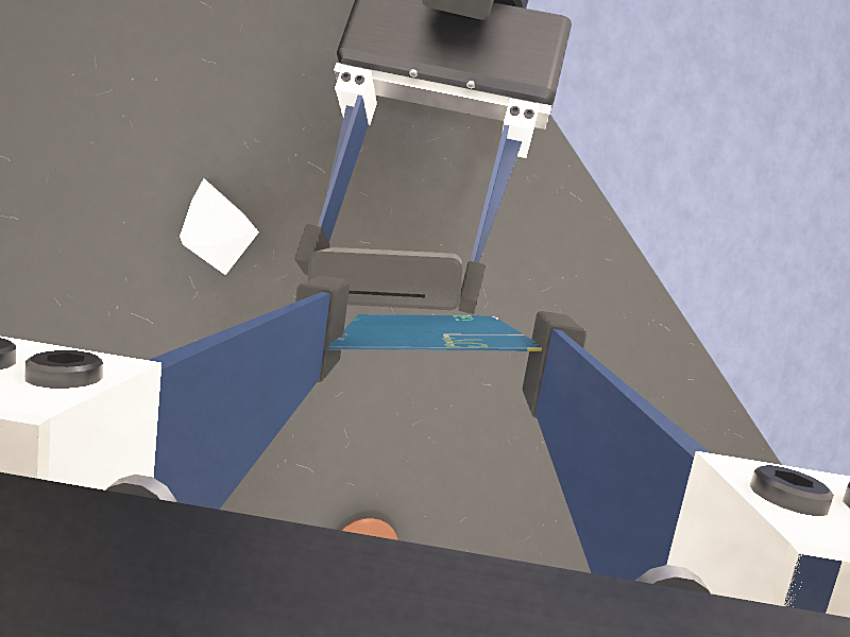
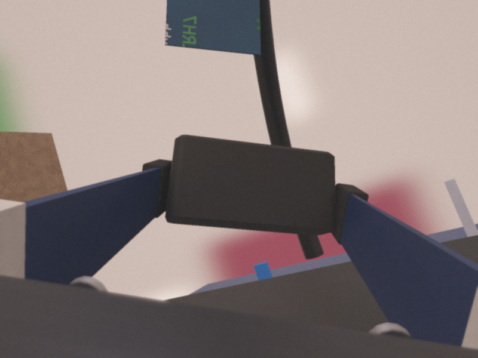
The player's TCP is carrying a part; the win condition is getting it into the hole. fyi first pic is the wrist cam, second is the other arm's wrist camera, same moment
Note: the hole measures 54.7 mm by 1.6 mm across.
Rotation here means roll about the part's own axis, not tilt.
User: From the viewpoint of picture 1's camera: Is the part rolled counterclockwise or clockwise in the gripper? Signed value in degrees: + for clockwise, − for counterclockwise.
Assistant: -8.3

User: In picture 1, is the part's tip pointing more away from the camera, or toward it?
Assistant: Away

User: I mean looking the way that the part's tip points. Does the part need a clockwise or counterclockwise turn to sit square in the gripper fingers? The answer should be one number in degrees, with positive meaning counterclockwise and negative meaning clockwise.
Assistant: -8.3
